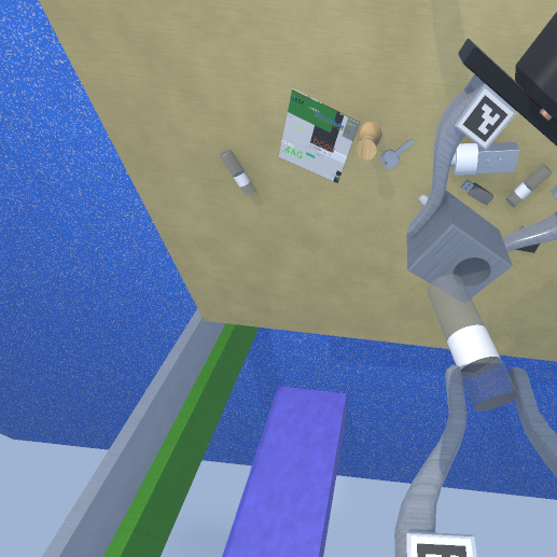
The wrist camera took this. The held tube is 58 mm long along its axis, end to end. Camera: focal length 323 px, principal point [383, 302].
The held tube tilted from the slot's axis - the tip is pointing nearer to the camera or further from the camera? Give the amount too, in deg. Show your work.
If it were straight, the held tube would be seen about 43° from end-on
It's seen about 55° from end-on
Its rear end leans 55 - 43 = 12° further from the camera, so its tip points nearer to the camera
=> Nearer, 12°

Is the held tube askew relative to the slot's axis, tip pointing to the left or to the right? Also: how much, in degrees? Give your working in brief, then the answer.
Tip at [444, 285]
50 mm back along its center line: [487, 382]
If it were straight, that would be at [456, 376]
The difference has a component of 29.0 px to the right
At about 2.74 px/mm, that's 29.0 / 2.74 = 10.6 mm
Its rear end leans asin(10.6 / 50) = 12° that way, so its tip points to the left
=> Left, 12°

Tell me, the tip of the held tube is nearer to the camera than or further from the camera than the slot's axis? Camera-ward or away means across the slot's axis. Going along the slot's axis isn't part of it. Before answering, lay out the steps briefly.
Tip at [444, 285], slot at [471, 272]
Gap along the axis ≈ 12.3 mm
Pushed straight in, it lands at [441, 268]
Its miss has a component of 9.5 px nearer to the camera
Scale that way ≈ 1.52 px/mm
Offset = 9.5 / 1.52 = 6.2 mm
=> Nearer
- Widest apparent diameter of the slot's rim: 38 px
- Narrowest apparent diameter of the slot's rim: 28 px
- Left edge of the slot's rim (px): [453, 276]
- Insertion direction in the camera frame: [0.04, -0.71, 0.70]
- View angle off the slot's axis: 41°
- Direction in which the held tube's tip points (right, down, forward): [-0.22, -0.78, 0.58]
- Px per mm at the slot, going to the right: 2.1
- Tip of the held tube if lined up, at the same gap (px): [475, 289]
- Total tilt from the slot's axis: 17°
